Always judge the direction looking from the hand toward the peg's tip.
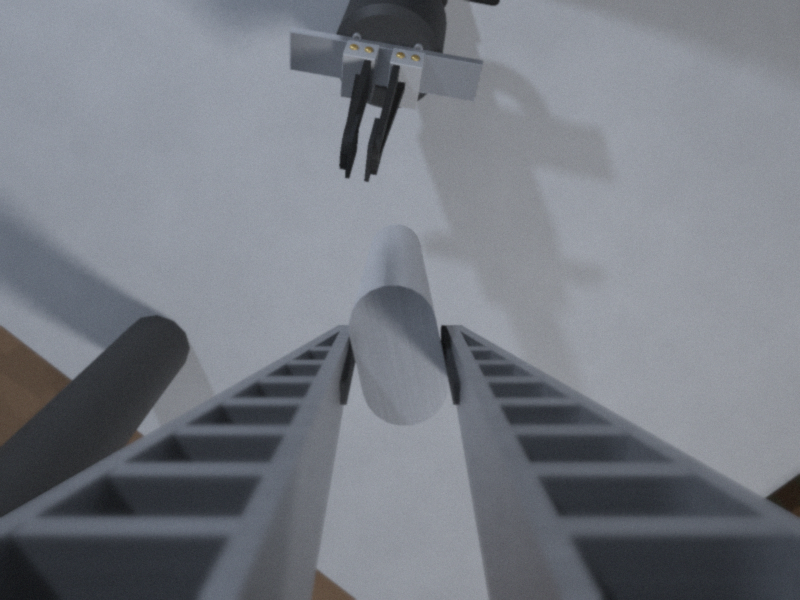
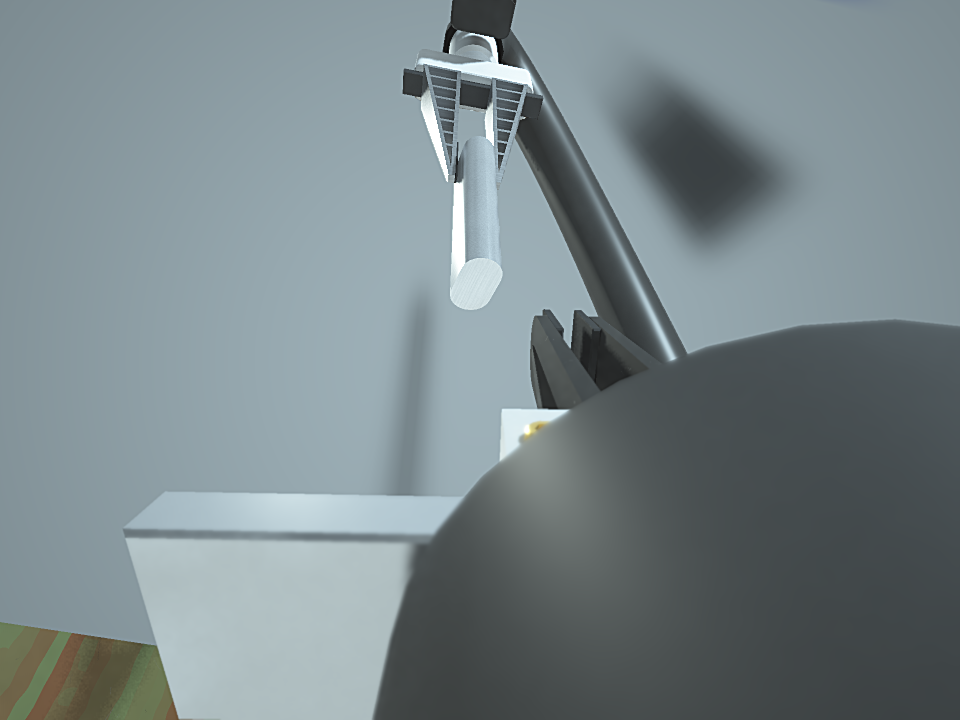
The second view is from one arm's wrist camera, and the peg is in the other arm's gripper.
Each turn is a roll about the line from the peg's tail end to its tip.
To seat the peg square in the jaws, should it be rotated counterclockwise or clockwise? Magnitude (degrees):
Clockwise, 11.4°
